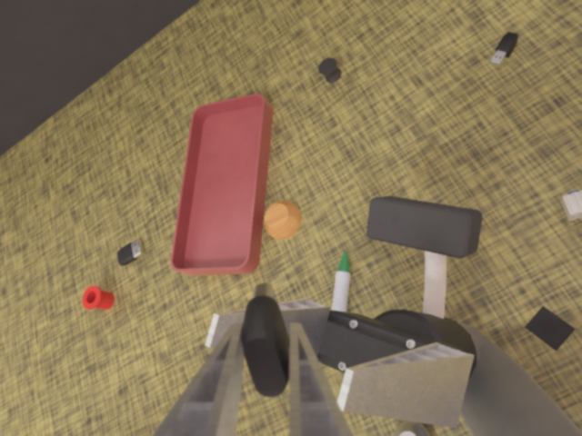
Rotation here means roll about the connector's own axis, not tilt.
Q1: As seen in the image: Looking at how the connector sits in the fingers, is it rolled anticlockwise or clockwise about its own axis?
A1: Anticlockwise
